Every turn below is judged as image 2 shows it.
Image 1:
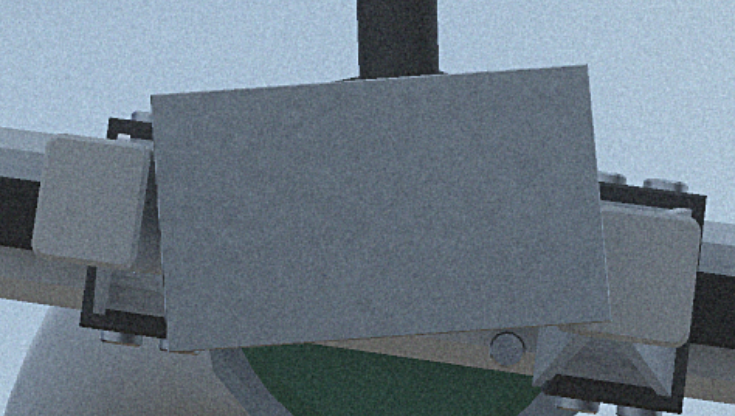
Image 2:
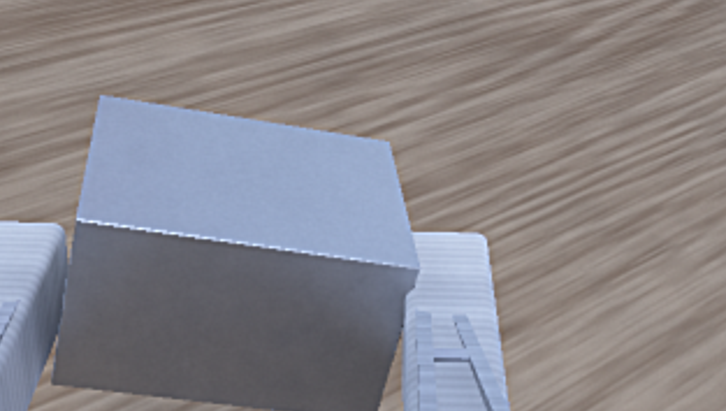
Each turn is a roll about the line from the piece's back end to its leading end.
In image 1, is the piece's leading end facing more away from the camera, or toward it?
toward
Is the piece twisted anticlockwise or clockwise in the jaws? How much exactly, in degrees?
12° clockwise
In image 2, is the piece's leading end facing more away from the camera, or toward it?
away
